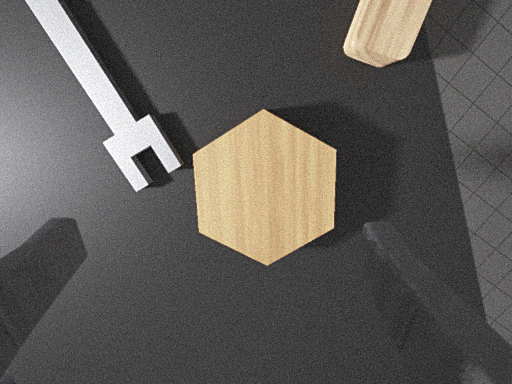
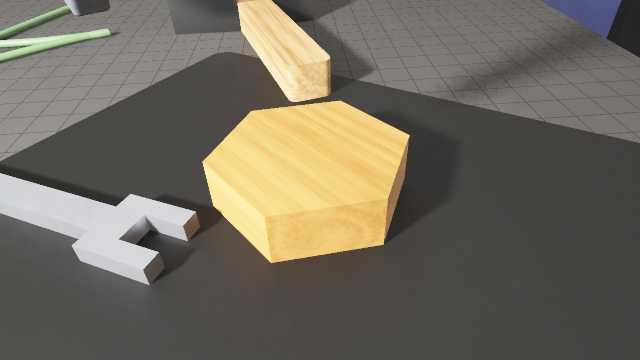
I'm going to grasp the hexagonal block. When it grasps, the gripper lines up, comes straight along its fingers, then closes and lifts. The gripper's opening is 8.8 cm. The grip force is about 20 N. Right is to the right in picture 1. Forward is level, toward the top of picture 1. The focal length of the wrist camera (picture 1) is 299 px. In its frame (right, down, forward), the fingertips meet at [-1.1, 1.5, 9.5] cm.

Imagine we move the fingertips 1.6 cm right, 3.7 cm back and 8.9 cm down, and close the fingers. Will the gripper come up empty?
Yes.

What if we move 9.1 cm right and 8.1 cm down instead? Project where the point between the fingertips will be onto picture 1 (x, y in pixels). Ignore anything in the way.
[392, 184]

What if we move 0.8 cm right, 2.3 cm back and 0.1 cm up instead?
[246, 304]

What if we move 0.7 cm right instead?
[244, 239]

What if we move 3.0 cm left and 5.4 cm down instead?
[171, 196]
